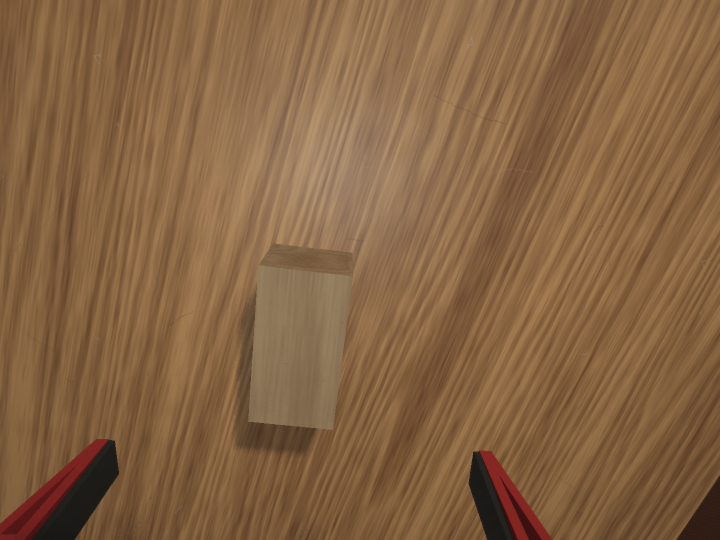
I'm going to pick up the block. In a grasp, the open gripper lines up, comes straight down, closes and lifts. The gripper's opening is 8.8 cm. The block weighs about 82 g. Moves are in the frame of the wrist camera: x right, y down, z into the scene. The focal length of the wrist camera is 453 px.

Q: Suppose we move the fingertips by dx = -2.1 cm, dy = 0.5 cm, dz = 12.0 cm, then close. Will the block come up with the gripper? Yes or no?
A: Yes
